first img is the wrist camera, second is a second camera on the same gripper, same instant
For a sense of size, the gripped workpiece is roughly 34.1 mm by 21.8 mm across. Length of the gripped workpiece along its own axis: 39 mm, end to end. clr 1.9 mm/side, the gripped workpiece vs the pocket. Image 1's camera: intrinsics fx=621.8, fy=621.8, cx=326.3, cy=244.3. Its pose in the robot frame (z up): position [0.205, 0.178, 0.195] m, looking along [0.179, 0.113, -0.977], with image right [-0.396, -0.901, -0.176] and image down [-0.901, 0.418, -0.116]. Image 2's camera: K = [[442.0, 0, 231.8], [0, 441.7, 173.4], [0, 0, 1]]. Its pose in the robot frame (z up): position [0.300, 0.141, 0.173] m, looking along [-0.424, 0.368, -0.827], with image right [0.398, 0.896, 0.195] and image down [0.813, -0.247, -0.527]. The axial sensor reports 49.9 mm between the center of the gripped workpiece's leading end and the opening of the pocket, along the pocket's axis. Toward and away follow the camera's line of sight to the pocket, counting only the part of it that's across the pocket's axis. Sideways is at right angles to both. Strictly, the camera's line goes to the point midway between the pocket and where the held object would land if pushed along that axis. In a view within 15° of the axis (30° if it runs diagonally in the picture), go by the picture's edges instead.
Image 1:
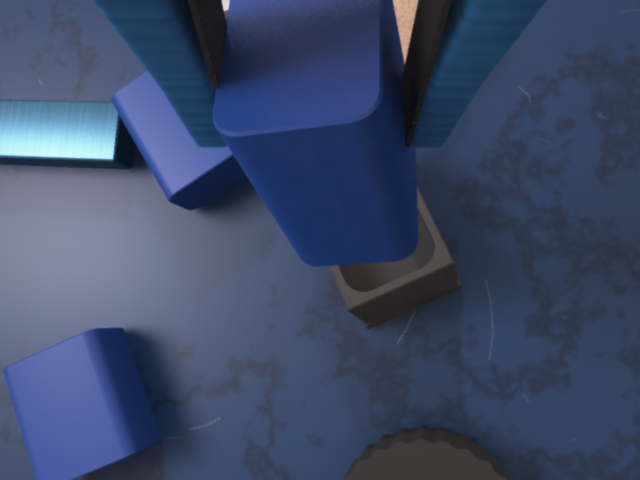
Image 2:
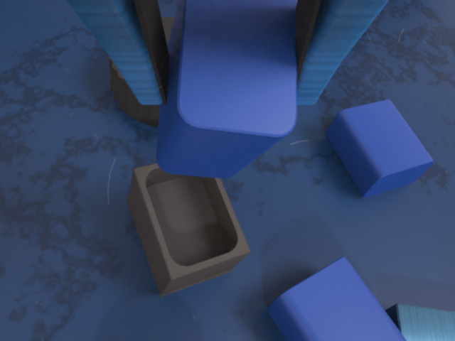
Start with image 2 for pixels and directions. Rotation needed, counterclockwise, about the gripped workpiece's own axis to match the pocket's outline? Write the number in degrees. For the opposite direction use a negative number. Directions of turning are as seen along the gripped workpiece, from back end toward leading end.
21
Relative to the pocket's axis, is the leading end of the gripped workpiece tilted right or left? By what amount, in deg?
5° left
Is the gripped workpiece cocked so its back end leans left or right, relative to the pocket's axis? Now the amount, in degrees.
5° right
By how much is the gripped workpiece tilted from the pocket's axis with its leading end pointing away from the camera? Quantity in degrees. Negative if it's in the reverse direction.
12
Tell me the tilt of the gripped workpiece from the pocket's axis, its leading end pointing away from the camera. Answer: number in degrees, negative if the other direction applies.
12
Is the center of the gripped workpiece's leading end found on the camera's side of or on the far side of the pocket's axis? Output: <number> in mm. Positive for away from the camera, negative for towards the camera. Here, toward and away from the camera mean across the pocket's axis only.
6
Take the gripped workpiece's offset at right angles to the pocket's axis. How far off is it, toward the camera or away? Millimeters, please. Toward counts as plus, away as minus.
-6 mm
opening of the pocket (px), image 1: (368, 216)
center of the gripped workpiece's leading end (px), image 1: (358, 182)
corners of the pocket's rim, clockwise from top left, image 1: (300, 176), (384, 136), (442, 258), (352, 299)
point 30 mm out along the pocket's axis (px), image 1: (346, 178)
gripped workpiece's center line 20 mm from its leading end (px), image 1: (333, 115)
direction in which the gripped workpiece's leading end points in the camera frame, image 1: [0.24, 0.44, 0.86]
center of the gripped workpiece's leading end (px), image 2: (200, 113)
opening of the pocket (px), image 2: (191, 209)
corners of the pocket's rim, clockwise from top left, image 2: (141, 172), (205, 155), (242, 247), (175, 271)
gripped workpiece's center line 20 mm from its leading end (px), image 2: (217, 84)
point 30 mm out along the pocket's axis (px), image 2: (208, 175)
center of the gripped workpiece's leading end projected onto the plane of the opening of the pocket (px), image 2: (175, 186)
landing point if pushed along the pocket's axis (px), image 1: (392, 245)
